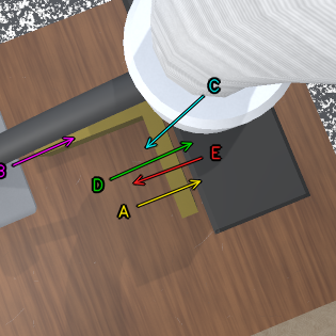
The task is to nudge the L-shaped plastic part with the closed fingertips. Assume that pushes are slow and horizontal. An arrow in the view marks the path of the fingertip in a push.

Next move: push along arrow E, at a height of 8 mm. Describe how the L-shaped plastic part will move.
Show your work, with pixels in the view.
The push goes from [201, 158] to [134, 183].
In the view, it goes mostly left.
The center of mass is at [131, 142].
The push's line passes below the center of mass.
Pushing left, below the center of mass, turns it clockwise.
Answer: It slides, and turns clockwise by about 25° (seen from above).
